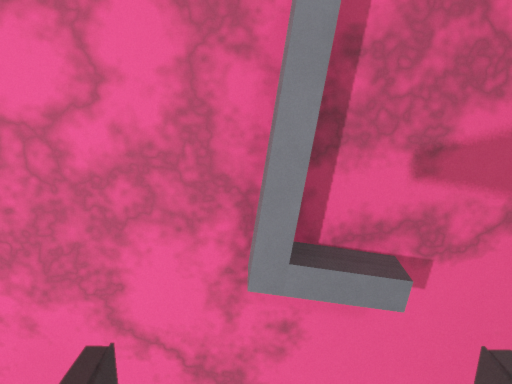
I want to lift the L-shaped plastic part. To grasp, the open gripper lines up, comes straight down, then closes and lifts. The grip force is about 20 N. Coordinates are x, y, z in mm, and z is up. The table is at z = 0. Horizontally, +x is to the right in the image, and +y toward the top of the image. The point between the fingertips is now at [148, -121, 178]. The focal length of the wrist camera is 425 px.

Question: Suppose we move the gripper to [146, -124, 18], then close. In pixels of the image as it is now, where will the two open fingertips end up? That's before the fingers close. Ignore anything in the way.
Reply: [199, 182] and [332, 183]

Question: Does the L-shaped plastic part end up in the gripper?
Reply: Yes.

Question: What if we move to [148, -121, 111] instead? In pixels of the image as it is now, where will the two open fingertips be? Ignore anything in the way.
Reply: [173, 243] and [384, 245]

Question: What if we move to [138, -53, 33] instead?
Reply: [174, 50] and [330, 52]

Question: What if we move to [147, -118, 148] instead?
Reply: [146, 285] and [421, 288]
